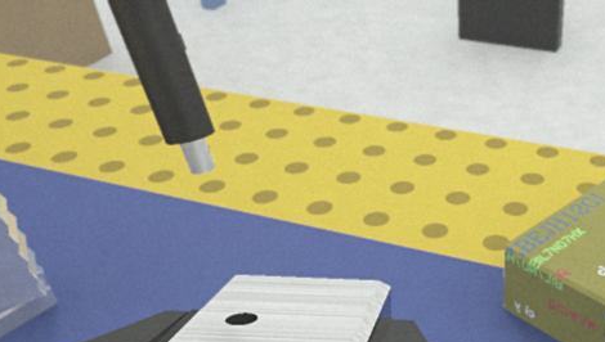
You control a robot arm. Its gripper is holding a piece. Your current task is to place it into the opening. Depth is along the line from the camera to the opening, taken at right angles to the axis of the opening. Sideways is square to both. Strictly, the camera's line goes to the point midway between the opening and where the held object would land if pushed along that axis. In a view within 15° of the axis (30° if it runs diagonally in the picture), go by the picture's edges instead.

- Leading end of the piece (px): (203, 170)
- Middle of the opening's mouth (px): (241, 319)
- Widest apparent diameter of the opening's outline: 34 px
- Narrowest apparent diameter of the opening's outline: 12 px
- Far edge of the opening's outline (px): (240, 312)
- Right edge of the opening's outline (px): (258, 317)
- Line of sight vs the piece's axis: 77°
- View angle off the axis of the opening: 67°
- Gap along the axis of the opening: 15.5 mm
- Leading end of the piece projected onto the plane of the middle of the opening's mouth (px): (215, 261)
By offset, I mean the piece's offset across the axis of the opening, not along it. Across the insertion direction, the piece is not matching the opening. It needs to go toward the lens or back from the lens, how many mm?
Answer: Toward the lens, 25.3 mm.
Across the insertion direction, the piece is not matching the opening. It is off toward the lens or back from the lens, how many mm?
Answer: Back from the lens, 25.3 mm.
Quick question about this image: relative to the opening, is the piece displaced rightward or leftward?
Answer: It's displaced leftward.
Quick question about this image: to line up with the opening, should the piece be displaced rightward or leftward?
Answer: It should be displaced rightward.
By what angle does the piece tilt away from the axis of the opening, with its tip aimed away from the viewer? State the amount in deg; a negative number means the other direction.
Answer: 1
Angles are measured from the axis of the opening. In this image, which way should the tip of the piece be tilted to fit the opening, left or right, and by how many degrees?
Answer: Left, 13 degrees
